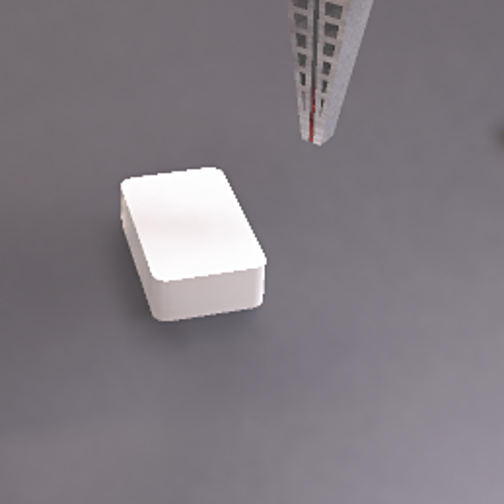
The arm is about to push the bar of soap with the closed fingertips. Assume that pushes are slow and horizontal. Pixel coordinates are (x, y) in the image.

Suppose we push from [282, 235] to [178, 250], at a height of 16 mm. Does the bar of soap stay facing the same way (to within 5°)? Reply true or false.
false
